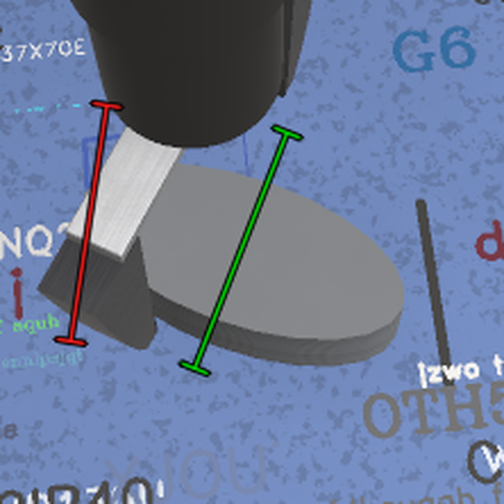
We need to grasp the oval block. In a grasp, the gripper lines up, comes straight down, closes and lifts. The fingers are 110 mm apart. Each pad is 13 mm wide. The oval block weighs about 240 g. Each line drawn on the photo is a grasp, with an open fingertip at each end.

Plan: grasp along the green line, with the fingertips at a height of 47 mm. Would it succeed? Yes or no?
No
